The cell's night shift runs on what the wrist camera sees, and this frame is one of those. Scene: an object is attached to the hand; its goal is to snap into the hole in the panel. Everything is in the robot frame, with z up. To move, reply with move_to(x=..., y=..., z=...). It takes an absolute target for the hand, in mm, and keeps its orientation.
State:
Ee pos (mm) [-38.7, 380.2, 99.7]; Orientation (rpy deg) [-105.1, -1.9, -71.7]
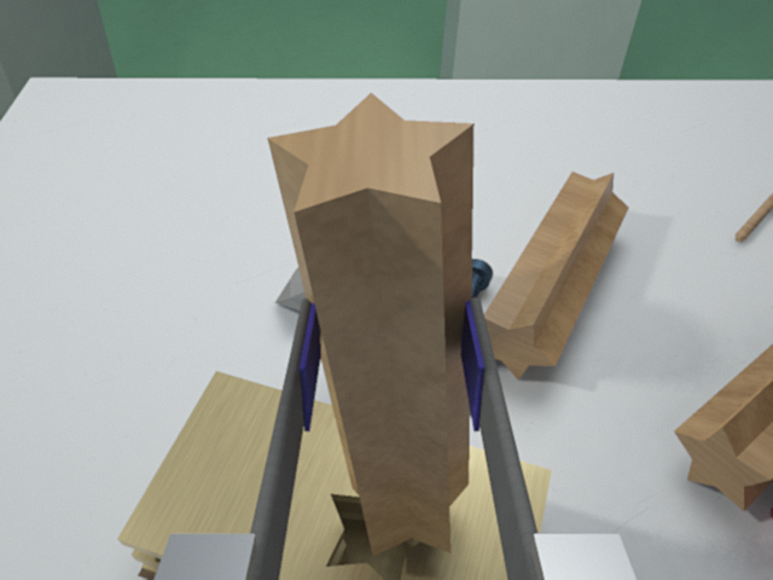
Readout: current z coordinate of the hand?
99.7 mm
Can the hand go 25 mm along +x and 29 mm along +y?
move_to(x=-13.7, y=409.2, z=99.7)
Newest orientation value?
[-105.1, -1.9, -71.7]
